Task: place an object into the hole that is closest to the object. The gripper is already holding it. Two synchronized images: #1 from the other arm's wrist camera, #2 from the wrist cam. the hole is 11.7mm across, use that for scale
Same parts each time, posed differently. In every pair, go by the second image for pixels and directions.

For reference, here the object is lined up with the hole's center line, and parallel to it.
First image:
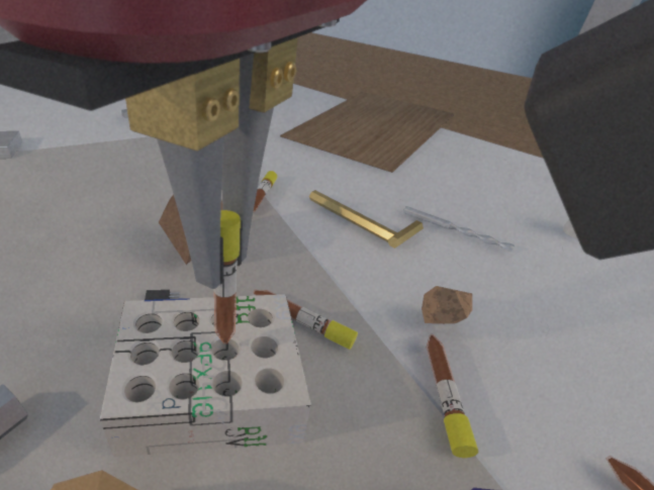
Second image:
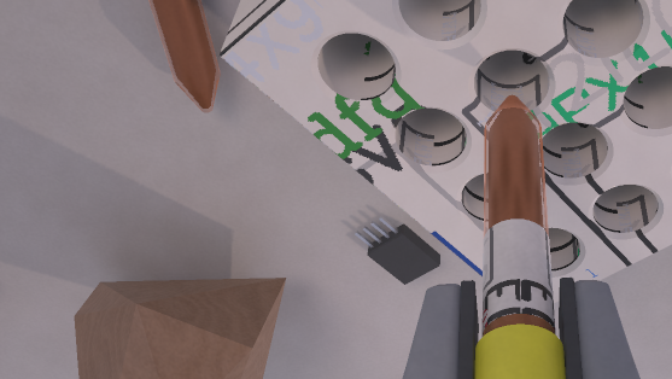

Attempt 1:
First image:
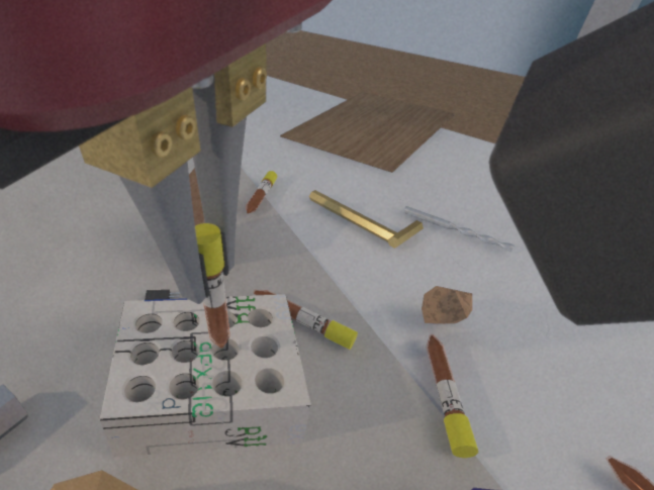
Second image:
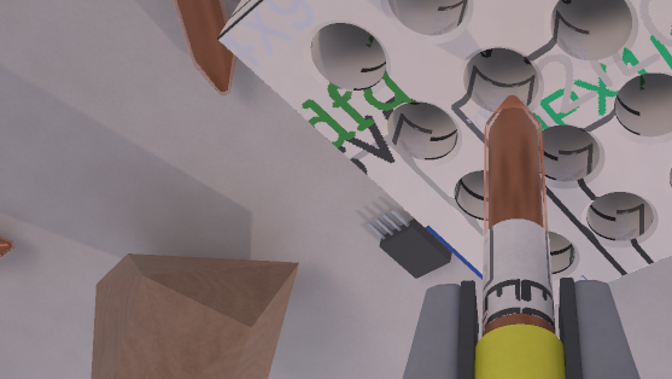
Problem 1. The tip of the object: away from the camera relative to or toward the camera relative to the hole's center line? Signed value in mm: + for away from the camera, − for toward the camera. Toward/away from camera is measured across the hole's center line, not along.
0.2
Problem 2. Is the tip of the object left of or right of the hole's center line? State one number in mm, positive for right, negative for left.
2.2
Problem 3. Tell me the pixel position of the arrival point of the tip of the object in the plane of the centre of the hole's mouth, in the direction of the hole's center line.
(514, 88)

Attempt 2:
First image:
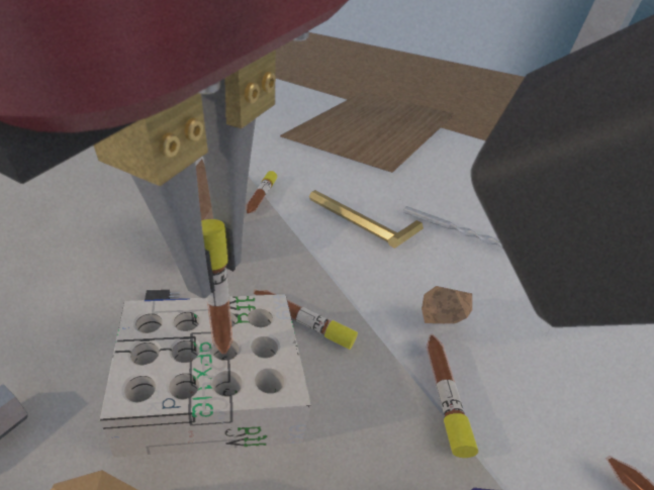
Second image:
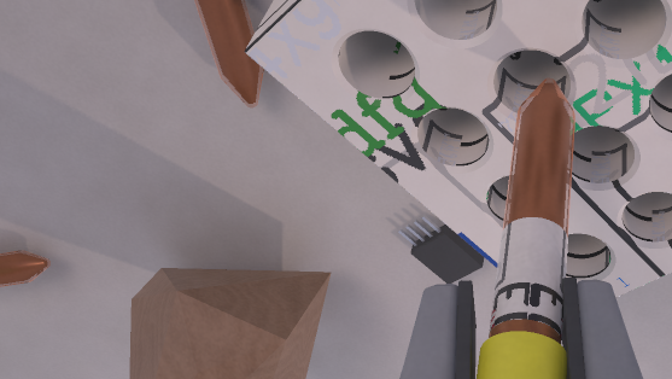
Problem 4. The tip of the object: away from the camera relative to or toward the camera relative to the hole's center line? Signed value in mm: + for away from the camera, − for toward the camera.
-1.7
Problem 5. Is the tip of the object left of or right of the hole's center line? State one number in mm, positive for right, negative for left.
2.5
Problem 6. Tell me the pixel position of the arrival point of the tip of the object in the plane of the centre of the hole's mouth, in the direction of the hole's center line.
(549, 80)

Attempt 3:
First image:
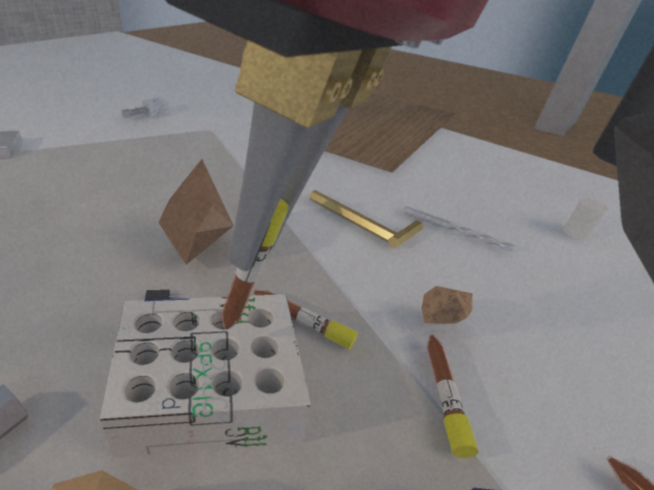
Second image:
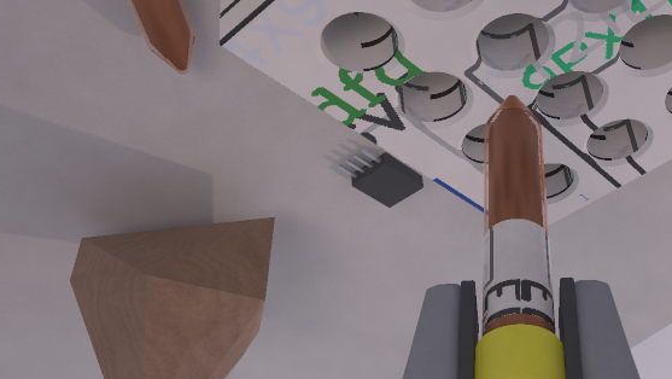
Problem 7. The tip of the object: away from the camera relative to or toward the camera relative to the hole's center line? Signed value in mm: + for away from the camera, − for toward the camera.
0.4
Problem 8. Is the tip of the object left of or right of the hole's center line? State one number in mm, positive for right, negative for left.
-1.9
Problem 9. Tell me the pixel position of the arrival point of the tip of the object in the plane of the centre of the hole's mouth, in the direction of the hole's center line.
(501, 51)

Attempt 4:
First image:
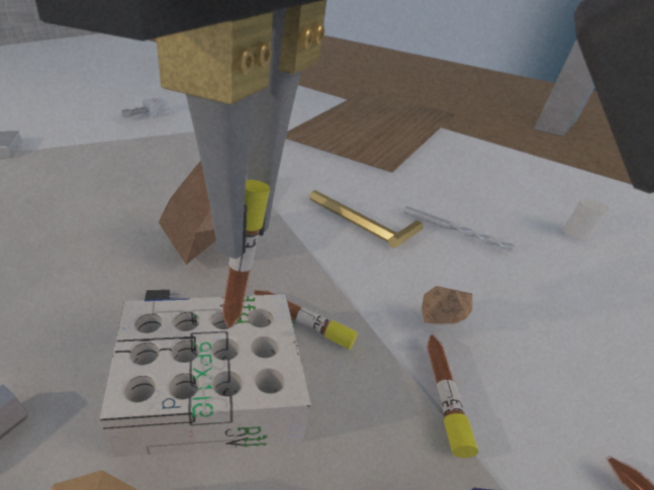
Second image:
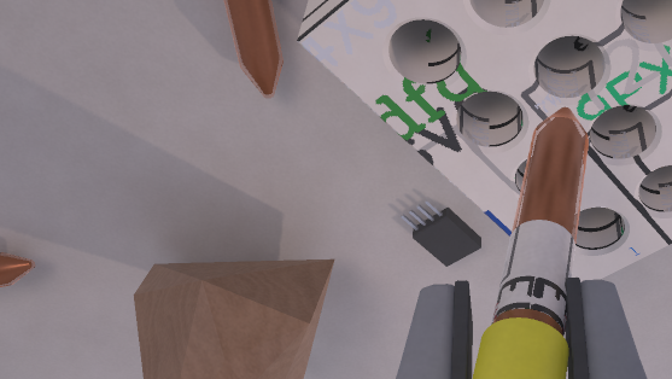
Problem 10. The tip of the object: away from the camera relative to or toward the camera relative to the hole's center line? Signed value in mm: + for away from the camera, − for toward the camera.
-1.2
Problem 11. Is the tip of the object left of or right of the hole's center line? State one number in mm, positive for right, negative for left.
-1.4
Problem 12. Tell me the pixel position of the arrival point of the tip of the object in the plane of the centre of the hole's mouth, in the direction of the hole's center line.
(560, 66)

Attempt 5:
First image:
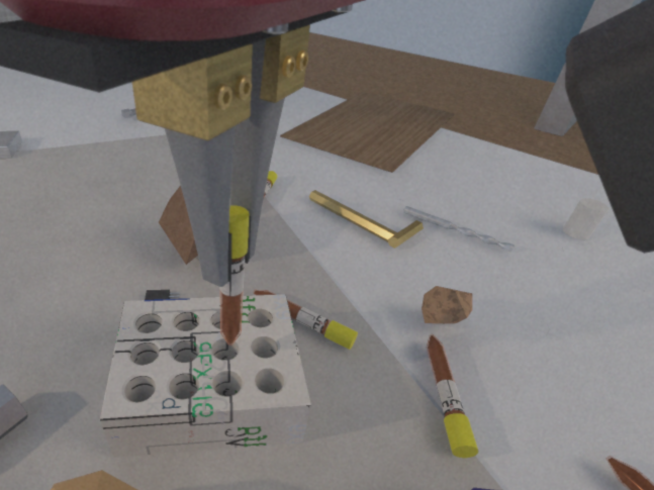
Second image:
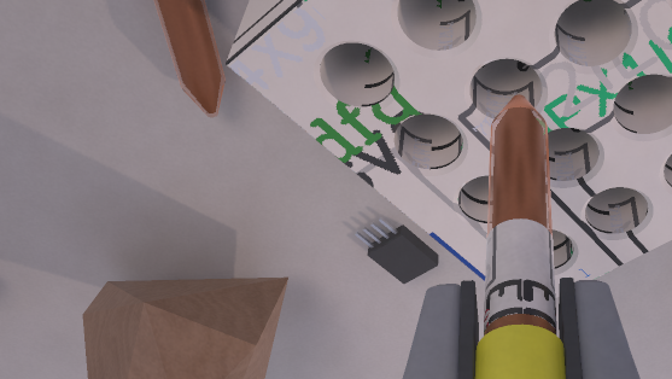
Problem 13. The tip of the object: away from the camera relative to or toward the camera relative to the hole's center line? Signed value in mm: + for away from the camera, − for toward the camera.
-3.9
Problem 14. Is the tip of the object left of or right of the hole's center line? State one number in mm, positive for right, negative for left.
2.0
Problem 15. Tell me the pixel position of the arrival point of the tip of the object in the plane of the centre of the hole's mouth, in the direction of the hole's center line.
(517, 72)
